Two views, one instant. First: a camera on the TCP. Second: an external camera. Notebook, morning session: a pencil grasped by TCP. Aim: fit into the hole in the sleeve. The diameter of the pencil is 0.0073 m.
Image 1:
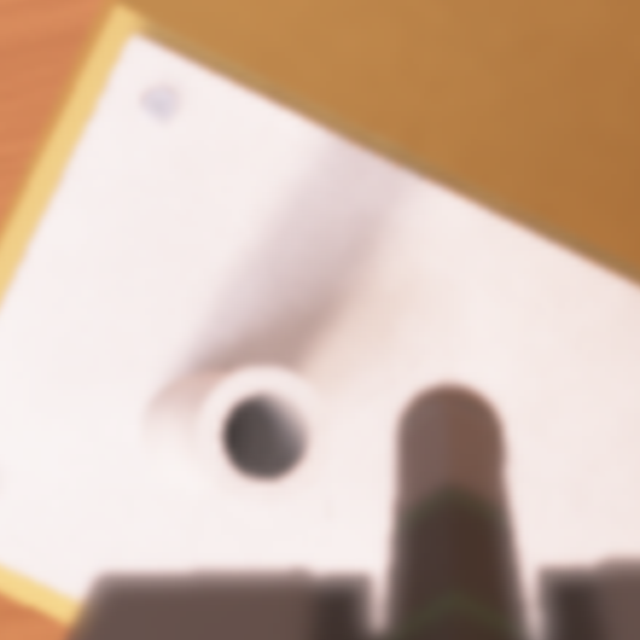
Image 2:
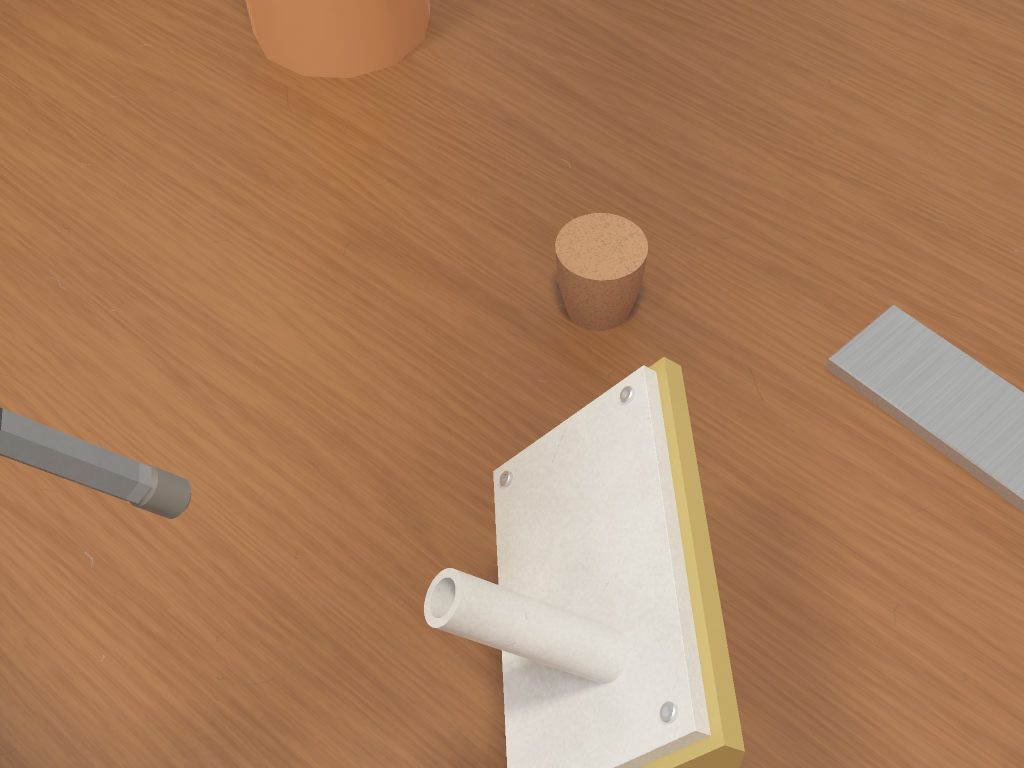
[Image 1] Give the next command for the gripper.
Tilt the pencil's back end 13° right and 9° up in the image, pivoting on its leading end. Shift the pencil 3.1 mm left and 0.8 mm down in the image. Then slide it straight in.
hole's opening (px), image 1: [265, 436]
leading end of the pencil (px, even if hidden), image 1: [449, 433]
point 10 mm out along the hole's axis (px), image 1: [285, 437]
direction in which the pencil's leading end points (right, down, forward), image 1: [0.06, -0.11, 0.99]
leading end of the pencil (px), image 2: [180, 499]
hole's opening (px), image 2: [442, 597]
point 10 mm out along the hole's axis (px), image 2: [400, 582]
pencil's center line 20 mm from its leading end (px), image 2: [83, 463]
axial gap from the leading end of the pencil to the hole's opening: 54.8 mm
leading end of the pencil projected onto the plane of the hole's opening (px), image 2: [435, 590]
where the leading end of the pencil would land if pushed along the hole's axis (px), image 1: [301, 427]
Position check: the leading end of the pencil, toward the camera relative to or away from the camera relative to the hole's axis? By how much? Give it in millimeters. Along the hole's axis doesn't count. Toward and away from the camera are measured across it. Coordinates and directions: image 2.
3.1 mm away
